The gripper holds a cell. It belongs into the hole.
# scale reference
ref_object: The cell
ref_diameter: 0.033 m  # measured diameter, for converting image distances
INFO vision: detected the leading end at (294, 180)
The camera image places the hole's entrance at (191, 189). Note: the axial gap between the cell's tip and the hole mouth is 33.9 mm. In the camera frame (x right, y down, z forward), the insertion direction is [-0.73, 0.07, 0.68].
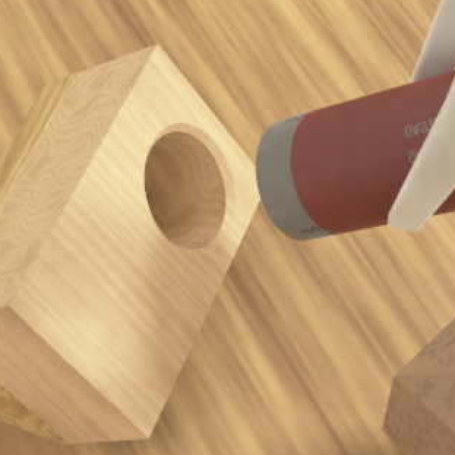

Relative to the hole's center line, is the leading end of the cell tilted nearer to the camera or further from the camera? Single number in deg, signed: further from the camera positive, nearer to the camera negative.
0.0
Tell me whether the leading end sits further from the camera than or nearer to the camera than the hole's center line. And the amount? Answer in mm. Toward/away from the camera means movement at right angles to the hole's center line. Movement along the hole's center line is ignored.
Further, 3.3 mm
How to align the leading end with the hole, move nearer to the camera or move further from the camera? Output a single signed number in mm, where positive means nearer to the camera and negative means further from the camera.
3.3
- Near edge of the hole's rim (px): (151, 198)
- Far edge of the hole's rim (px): (228, 180)
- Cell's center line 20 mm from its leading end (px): (354, 166)
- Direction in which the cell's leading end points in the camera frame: [-0.73, 0.07, 0.68]
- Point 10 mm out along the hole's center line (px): (217, 182)
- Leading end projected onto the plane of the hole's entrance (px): (202, 202)
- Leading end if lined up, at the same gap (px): (283, 166)
